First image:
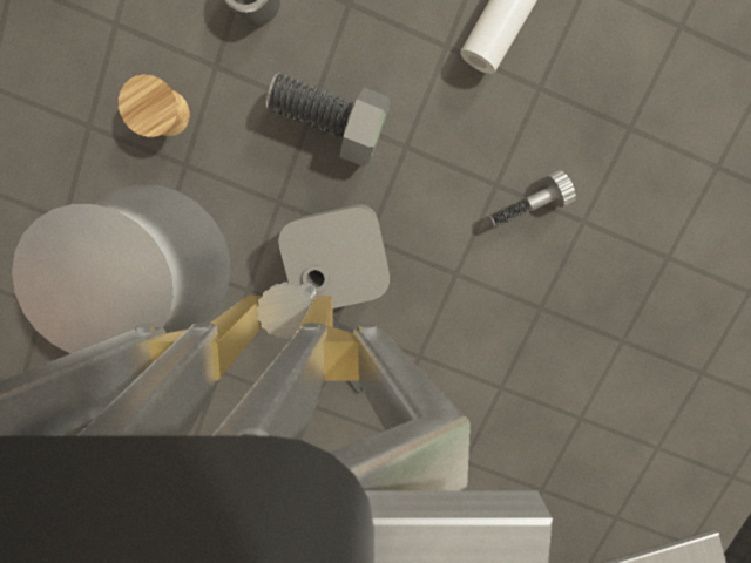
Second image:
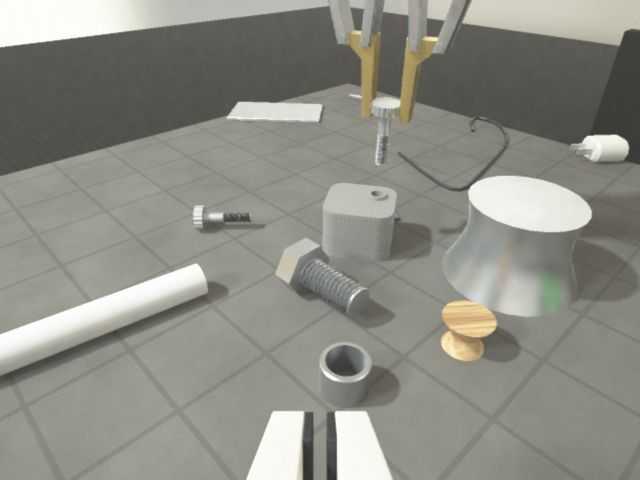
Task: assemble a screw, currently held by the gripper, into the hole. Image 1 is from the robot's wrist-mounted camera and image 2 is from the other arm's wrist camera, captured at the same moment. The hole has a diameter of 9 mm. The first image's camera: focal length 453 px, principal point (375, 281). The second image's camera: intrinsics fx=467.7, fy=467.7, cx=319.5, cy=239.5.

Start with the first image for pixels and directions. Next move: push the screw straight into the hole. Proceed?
No. Tilt the screw's rear end 2° right and 4° toward the bottom of the picture, pivoting on its tip. Shift the screw 0.7 mm toward the top of the picture. Then guide it straight in.
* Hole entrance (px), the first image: (315, 278)
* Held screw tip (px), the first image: (307, 291)
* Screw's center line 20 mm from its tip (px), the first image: (297, 299)
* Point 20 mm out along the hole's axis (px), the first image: (309, 287)
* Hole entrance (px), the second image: (377, 193)
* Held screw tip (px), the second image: (380, 162)
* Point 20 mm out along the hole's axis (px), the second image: (379, 168)
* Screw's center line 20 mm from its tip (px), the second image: (383, 135)
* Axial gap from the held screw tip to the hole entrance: 23.9 mm
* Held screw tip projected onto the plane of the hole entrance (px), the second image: (378, 193)
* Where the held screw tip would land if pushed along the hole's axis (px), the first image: (314, 280)

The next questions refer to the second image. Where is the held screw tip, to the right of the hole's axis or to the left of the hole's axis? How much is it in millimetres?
Right, 0.7 mm
